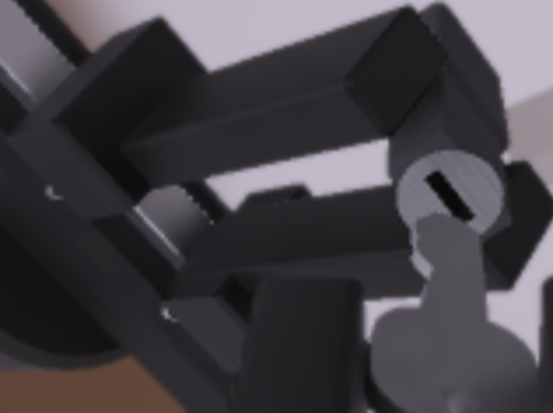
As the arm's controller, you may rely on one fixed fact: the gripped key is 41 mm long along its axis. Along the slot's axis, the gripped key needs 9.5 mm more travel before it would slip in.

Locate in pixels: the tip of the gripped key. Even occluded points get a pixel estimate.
[443, 220]

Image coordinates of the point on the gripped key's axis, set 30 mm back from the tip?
[452, 369]

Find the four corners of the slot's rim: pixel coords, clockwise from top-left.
[423, 178], [438, 168], [476, 216], [461, 225]

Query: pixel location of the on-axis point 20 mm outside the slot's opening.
[454, 278]

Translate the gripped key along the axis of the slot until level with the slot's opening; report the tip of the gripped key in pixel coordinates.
[442, 185]

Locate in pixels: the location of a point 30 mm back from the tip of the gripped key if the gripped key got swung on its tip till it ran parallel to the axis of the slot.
[449, 364]

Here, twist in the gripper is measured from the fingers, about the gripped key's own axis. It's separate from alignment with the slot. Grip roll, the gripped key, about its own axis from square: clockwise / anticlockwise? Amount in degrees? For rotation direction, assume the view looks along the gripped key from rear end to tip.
Clockwise, 16.5°

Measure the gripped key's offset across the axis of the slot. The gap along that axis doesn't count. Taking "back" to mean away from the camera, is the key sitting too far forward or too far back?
too far forward

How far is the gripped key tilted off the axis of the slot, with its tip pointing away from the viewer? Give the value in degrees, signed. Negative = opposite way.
-1.2

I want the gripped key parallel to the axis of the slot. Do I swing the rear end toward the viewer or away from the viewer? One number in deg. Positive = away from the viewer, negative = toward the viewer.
-1.2

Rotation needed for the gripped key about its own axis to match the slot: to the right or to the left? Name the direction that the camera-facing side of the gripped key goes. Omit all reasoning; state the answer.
Right

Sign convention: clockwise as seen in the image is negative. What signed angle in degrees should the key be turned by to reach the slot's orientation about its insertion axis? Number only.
-40.0

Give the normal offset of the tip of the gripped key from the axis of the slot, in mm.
2 mm
